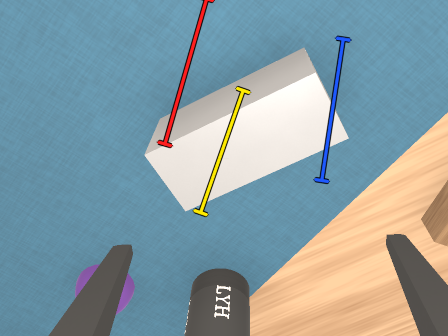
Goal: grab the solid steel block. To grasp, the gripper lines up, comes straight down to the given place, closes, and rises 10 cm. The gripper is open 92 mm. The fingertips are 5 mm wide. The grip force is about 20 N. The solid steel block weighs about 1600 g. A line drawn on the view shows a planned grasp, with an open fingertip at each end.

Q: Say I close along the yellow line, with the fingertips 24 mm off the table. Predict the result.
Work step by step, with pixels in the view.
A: Open fingertips: (200, 212) and (243, 90)
Way in: a finger hits the solid steel block at (247, 105).
Answer: A finger hits the solid steel block on the way in.
